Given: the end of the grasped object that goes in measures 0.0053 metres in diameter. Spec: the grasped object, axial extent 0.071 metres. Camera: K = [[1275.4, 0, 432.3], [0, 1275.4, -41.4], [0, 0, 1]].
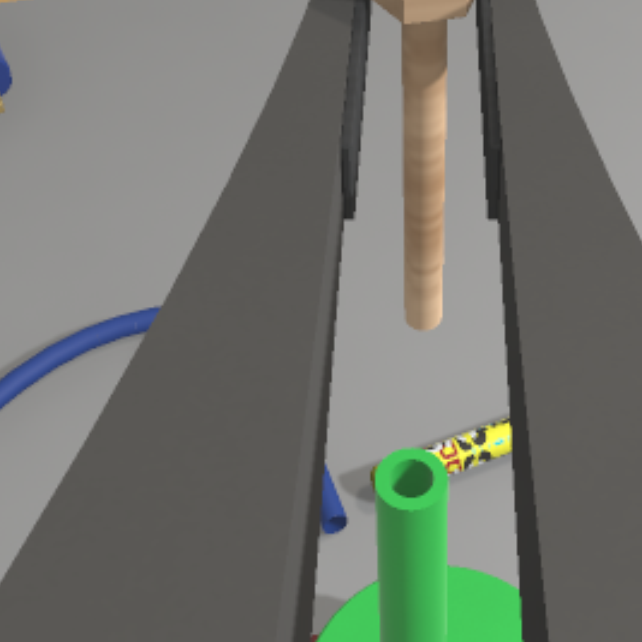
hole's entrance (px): [411, 478]
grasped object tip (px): [423, 315]
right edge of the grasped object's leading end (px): [442, 314]
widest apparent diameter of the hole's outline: 45 px
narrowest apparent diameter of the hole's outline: 38 px
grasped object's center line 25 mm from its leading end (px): [423, 198]
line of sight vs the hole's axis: 38°
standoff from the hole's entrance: 33.5 mm
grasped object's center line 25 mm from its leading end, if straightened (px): [422, 178]
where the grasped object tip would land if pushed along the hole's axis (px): [424, 470]
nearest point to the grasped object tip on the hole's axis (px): [409, 322]
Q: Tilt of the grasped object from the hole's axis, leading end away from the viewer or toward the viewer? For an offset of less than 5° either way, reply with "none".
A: away
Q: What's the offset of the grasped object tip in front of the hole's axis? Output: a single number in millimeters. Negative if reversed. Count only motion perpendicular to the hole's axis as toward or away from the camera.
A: -1.3
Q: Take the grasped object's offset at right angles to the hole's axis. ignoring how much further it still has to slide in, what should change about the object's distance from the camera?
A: make it closer
